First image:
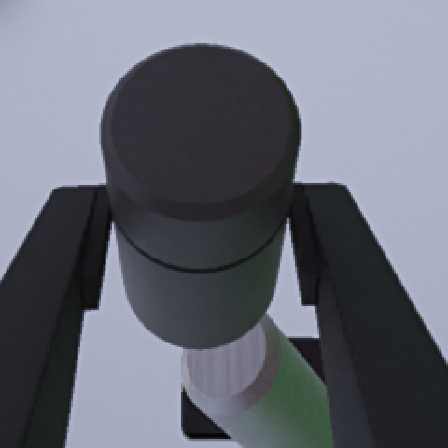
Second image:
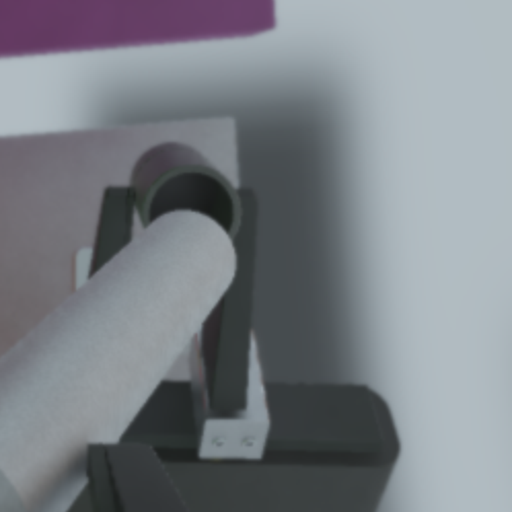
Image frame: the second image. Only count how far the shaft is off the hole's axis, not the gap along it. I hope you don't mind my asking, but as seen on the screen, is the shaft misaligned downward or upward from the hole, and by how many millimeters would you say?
Downward, 1.5 mm
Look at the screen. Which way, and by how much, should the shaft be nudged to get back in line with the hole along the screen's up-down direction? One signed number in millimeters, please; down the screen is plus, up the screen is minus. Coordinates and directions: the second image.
-1.5 mm
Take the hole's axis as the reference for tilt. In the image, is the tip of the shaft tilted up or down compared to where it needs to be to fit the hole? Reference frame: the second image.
up
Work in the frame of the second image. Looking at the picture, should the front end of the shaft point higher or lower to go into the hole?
lower
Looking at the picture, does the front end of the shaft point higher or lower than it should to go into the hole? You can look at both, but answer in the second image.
higher
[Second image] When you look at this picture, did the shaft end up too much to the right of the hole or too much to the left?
left
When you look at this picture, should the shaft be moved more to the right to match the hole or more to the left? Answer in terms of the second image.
right
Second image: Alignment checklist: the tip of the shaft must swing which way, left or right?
left
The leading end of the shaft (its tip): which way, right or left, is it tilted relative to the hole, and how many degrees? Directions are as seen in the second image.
Right, 23°
